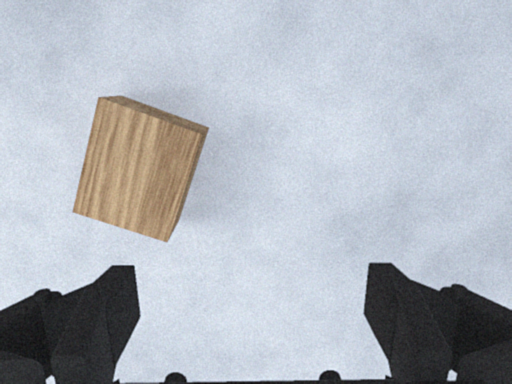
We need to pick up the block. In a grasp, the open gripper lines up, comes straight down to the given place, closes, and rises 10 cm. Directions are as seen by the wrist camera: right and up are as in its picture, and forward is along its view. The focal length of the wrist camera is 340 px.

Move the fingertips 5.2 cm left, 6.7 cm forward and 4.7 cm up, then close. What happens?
A finger hits the block on the way in.

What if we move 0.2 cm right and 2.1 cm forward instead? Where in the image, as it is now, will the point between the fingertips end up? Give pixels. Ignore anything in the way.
(257, 276)

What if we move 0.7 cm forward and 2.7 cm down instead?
(252, 352)
